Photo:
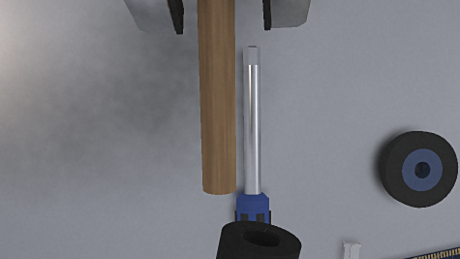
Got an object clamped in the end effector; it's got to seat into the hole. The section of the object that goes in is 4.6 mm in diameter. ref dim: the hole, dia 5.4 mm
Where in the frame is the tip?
[219, 189]

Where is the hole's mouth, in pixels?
[261, 237]

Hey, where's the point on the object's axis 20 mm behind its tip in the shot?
[216, 37]

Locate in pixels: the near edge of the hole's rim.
[261, 245]

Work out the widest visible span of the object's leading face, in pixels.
34 px

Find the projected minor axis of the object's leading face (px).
11 px

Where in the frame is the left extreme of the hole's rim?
[242, 233]

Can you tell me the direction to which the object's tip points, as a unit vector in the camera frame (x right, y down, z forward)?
[-0.02, 0.94, 0.33]

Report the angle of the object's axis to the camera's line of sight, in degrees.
70°

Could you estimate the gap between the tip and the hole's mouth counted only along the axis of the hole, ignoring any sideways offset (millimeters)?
5.4 mm

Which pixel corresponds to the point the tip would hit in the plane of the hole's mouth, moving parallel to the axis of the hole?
[212, 225]

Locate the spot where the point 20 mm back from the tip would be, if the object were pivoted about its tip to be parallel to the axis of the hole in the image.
[248, 40]

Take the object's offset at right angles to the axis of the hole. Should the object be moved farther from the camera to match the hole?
No

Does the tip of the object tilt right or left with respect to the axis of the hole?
right

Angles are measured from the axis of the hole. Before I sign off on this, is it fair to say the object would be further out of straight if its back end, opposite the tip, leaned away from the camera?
No

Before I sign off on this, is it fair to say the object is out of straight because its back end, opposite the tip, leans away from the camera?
No
